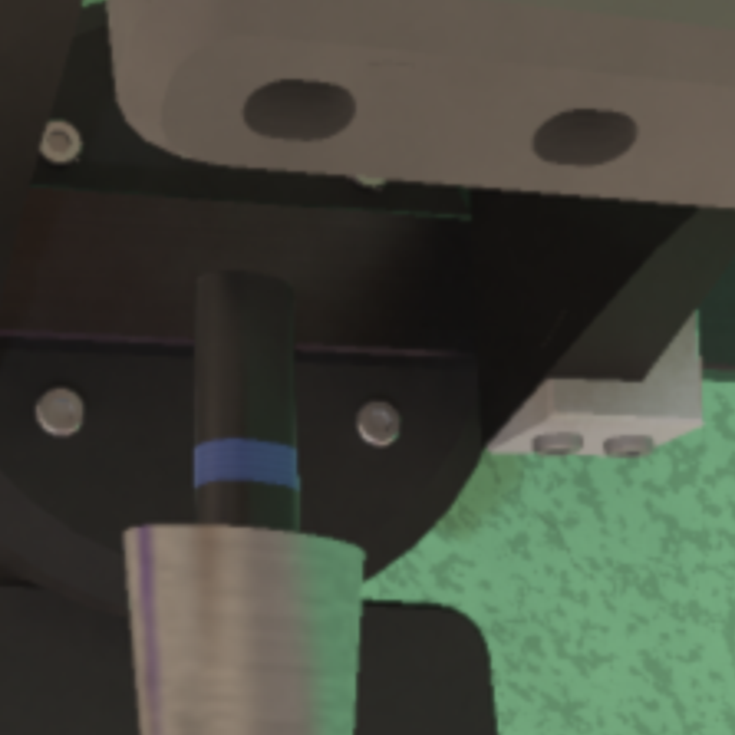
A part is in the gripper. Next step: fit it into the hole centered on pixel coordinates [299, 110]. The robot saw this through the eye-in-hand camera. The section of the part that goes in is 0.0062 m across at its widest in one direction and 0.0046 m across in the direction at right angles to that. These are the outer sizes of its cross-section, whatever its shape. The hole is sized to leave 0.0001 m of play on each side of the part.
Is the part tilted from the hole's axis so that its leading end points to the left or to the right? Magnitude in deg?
Right, 7°
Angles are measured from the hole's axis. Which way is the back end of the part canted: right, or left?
It's canted left.
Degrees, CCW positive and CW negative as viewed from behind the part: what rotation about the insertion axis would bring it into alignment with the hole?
15°
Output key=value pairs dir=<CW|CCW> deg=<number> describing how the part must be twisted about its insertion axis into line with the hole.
dir=CCW deg=15
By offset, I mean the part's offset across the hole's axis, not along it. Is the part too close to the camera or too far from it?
Too far
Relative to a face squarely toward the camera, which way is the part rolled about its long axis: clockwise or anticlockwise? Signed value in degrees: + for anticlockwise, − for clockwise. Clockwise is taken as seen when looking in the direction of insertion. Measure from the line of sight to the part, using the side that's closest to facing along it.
-29
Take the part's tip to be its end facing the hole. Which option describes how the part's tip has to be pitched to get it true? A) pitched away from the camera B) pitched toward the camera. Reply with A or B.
A
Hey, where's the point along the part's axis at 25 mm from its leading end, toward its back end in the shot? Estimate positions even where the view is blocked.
(248, 696)
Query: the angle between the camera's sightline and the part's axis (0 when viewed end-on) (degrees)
69°
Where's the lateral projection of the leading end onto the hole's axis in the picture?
(307, 157)
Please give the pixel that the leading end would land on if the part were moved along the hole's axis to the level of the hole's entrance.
(238, 241)
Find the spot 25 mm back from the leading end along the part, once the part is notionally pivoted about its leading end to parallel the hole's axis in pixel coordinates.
(295, 660)
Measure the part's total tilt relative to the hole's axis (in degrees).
16°
